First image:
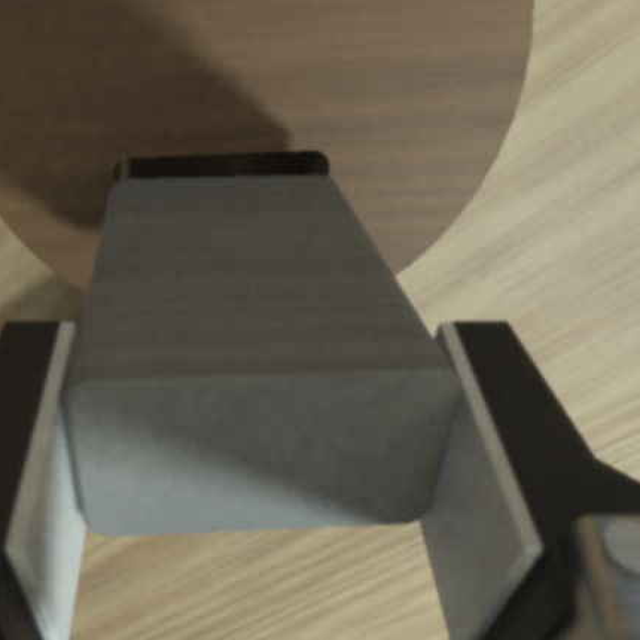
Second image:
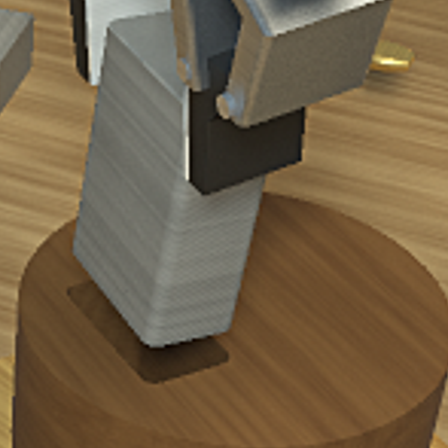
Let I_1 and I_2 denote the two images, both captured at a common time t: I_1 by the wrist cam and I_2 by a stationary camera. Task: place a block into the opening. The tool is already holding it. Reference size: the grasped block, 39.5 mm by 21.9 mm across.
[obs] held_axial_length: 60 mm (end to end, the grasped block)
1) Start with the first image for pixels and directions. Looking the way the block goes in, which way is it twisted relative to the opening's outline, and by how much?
Clockwise, 2°

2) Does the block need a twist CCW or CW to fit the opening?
It needs a 2° twist CCW.

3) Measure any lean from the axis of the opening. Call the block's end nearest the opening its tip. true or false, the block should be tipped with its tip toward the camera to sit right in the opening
true

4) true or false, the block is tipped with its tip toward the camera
false

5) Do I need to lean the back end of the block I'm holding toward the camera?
No.

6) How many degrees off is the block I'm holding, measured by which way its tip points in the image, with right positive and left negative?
-2°

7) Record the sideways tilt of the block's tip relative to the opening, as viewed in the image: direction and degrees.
Left, 2°
